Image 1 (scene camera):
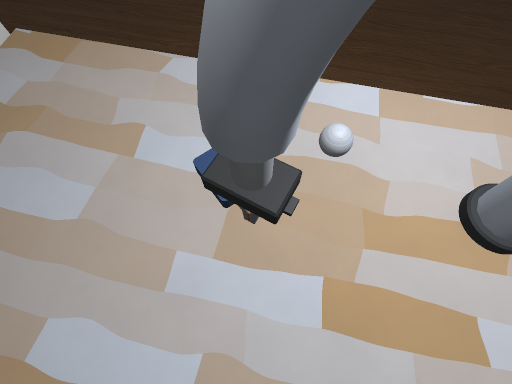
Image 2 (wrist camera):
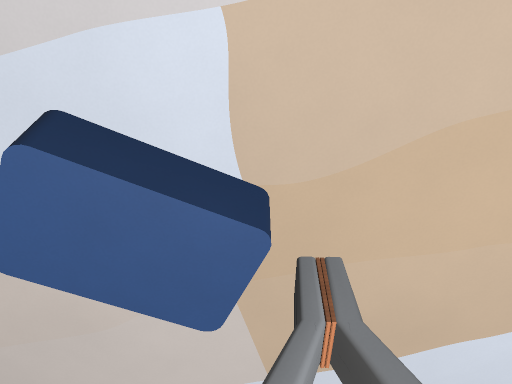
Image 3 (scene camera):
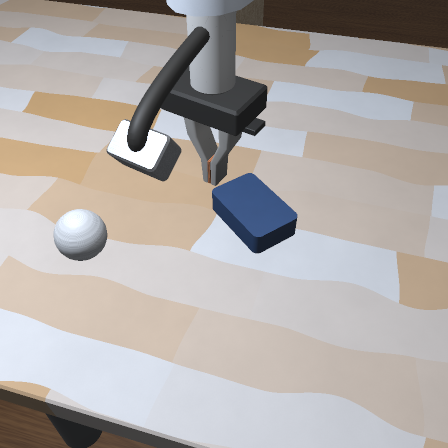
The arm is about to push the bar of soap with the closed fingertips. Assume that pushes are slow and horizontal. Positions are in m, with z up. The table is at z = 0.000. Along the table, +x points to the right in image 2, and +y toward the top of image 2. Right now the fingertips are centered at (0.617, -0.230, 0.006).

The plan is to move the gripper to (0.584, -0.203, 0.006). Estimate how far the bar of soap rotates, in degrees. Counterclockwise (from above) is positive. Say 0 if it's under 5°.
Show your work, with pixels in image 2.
The push goes from (317, 279) to (227, 220).
In image 2, it goes mostly left.
The center of mass is at (136, 229). Projected to the push's height, it's at (140, 219).
The push's line passes above the center of mass.
Pushing left, above the center of mass, turns it counterclockwise.
Answer: 17

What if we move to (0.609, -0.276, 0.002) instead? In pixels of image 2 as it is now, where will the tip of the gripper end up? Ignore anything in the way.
(289, 347)
